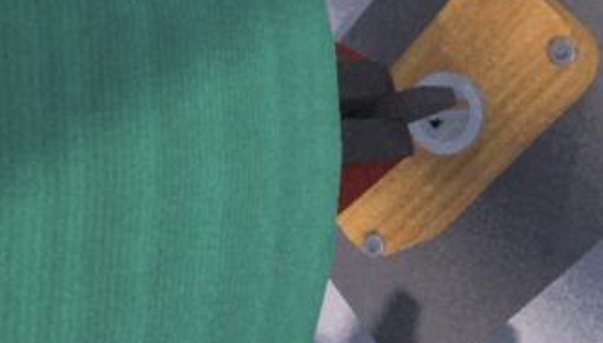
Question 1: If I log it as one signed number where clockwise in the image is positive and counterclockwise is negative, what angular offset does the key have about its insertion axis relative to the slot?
25°
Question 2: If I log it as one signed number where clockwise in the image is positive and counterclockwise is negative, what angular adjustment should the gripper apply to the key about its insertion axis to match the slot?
-25°
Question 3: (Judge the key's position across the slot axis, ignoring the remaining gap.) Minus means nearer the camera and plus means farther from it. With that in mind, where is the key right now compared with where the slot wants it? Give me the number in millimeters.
-7.5 mm
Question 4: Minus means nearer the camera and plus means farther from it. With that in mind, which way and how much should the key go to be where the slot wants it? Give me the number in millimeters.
+7.5 mm
